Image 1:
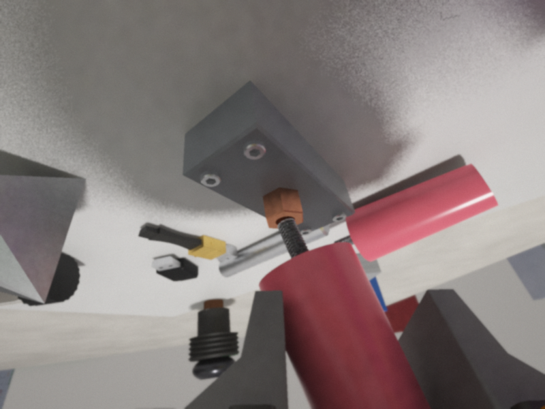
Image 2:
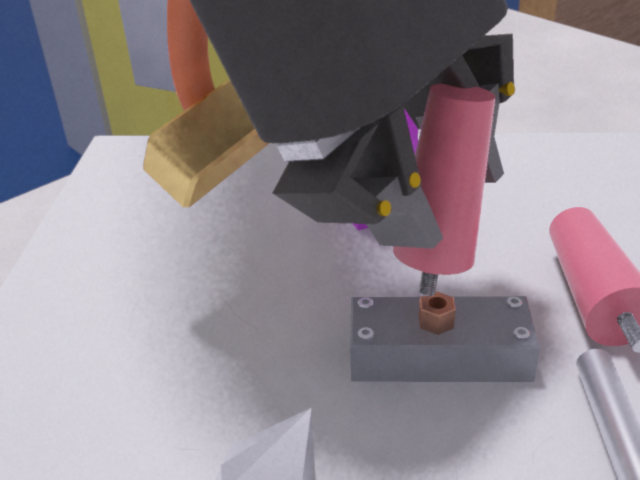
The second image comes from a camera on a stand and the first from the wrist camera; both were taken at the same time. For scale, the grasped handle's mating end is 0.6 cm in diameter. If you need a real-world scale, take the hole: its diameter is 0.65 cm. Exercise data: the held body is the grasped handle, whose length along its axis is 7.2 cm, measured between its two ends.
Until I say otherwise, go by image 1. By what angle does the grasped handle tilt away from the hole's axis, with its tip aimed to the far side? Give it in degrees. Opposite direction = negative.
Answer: -2
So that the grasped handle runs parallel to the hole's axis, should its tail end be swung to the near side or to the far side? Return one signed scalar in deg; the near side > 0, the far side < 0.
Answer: 2
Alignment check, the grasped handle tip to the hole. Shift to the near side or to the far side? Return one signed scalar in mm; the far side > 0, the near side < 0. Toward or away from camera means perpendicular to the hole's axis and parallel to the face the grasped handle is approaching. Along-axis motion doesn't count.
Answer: 4
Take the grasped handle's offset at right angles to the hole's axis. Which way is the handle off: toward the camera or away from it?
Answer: Toward the camera, 4 mm.
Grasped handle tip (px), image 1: (285, 223)
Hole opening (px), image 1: (285, 221)
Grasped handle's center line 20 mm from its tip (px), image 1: (313, 284)
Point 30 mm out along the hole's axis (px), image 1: (303, 319)
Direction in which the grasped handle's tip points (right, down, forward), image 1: [-0.35, -0.80, 0.49]
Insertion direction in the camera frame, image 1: [-0.14, -0.84, 0.52]
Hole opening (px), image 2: (437, 302)
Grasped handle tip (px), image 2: (426, 292)
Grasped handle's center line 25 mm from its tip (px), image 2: (438, 228)
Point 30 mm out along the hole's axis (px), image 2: (441, 233)
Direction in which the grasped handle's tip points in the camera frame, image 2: [-0.09, 0.89, 0.44]
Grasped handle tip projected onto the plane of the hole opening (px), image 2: (426, 298)
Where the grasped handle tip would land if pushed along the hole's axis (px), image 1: (284, 214)
